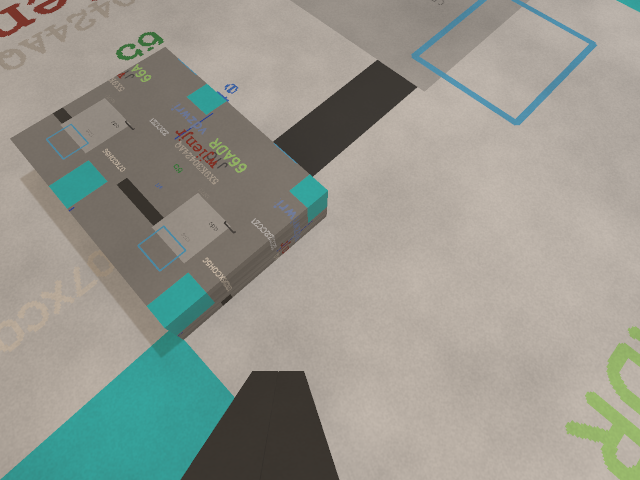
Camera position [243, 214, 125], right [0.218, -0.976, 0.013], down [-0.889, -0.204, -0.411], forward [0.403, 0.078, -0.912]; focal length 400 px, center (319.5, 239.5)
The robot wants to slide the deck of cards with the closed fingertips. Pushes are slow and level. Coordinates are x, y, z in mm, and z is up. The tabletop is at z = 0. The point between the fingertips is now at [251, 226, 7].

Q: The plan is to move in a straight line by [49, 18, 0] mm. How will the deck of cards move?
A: It slides, and turns counterclockwise by about 15° (seen from above).

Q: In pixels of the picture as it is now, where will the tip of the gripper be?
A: [265, 214]

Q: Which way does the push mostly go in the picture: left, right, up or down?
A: up

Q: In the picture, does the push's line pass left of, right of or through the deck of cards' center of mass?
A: Right of it
